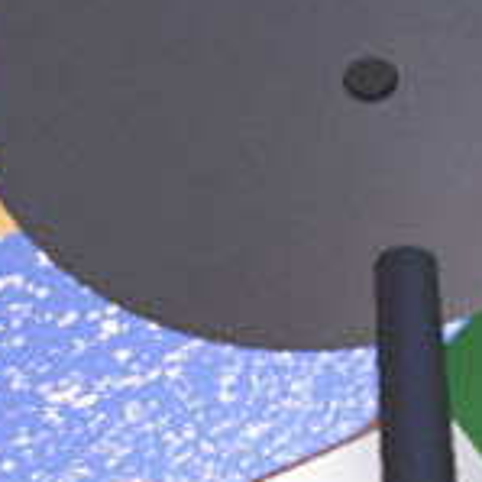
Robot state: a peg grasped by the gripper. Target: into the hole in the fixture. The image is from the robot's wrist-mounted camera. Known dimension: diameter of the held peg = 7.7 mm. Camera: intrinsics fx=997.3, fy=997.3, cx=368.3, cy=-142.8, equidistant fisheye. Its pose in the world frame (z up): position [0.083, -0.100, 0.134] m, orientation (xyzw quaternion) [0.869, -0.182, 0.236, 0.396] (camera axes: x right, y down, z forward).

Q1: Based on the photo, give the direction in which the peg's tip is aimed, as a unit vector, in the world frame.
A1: [0.45, -0.40, -0.80]
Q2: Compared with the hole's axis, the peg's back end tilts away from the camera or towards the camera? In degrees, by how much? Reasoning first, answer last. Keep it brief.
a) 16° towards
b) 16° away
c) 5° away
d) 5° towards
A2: Tip at (405, 266)
20 mm back along its center line: (414, 407)
If it were straight, that would be at (417, 397)
The difference has a component of 9.6 px away from the camera
At about 5.45 px/mm, that's 9.6 / 5.45 = 1.8 mm
Its back end leans asin(1.8 / 20) = 5° that way, so its tip points towards the camera
=> c
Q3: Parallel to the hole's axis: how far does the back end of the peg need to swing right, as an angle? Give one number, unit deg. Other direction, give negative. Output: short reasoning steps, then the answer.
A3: Tip at (405, 266)
20 mm back along its center line: (414, 407)
If it were straight, that would be at (417, 397)
The difference has a component of 3.4 px left
At about 9.64 px/mm, that's 3.4 / 9.64 = 0.4 mm
Its back end leans asin(0.4 / 20) = 1° that way, so its tip points right
=> 1
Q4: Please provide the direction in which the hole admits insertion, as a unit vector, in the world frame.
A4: [0.41, -0.48, -0.78]
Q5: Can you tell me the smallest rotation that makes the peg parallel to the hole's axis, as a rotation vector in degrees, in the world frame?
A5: [-4, 1, -3]
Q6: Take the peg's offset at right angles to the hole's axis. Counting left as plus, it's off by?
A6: -2.7 mm
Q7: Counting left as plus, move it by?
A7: 2.7 mm
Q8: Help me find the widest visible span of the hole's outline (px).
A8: 56 px
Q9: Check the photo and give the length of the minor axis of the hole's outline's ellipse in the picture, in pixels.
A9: 45 px
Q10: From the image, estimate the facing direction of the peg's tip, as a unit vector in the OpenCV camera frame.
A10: [-0.02, -0.46, 0.89]
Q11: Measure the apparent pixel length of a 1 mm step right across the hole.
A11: 6.6
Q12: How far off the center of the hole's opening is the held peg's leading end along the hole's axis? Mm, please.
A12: 40.7 mm
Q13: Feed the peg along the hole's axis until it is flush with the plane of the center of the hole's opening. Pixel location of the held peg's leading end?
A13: (387, 74)
